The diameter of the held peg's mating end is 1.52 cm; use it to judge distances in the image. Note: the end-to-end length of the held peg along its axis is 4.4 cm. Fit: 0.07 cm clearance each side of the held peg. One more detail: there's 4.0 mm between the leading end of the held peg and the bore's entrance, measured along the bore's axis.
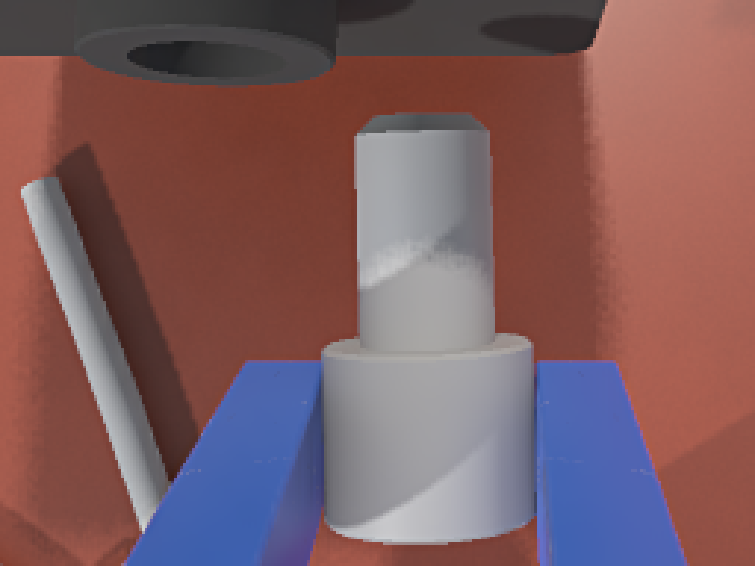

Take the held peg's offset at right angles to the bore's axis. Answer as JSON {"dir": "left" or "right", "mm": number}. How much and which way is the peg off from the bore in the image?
{"dir": "right", "mm": 23.4}

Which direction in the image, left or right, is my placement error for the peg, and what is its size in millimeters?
Right, 23.4 mm

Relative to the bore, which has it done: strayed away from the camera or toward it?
away

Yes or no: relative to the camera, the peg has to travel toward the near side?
Yes

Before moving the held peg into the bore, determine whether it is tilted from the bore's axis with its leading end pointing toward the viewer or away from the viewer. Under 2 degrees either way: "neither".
Toward

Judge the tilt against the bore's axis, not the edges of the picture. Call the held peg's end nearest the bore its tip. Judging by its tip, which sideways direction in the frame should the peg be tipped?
Right

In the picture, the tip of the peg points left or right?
left
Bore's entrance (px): (207, 60)
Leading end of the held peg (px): (422, 116)
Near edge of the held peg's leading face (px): (426, 112)
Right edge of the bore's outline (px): (286, 63)
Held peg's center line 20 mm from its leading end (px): (426, 294)
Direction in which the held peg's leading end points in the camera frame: [-0.03, -1.00, 0.09]
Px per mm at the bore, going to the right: 9.7
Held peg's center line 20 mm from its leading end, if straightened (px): (419, 295)
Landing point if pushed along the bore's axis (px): (422, 81)
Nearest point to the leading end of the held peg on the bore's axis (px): (205, 97)
